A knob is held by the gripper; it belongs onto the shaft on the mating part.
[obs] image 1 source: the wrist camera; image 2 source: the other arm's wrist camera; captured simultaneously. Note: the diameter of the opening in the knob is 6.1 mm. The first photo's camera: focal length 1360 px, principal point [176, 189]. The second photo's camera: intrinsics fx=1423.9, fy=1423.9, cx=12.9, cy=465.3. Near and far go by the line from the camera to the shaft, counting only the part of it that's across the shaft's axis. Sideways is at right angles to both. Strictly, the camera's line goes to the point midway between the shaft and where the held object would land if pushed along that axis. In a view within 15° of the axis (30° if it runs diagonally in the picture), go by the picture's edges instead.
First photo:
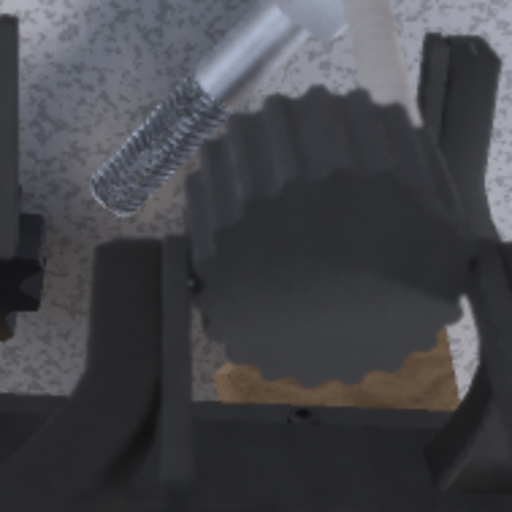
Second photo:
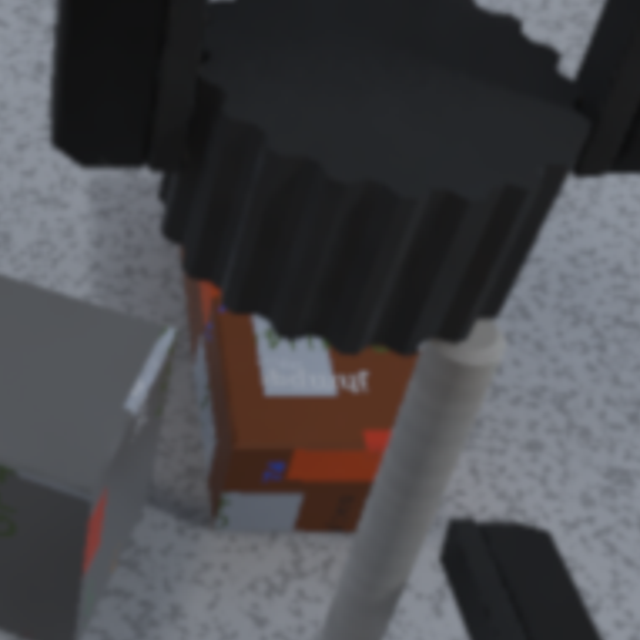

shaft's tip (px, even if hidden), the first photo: [410, 188]
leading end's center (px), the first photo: [314, 197]
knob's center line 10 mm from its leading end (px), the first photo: [330, 261]
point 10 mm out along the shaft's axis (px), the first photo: [424, 248]
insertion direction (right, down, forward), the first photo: [0.00, -0.59, 0.80]
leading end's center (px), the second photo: [335, 228]
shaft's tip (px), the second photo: [470, 330]
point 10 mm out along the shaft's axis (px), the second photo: [509, 227]
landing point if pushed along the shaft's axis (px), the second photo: [317, 295]
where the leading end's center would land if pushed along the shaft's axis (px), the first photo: [308, 158]
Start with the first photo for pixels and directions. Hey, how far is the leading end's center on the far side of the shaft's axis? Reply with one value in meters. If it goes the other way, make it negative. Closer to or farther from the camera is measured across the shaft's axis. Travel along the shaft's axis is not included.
-0.0063
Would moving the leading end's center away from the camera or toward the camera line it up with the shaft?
away
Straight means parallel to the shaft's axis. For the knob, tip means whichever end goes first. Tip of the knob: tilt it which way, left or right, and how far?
4° to the right
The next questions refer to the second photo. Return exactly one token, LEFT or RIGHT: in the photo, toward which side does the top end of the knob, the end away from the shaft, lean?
RIGHT
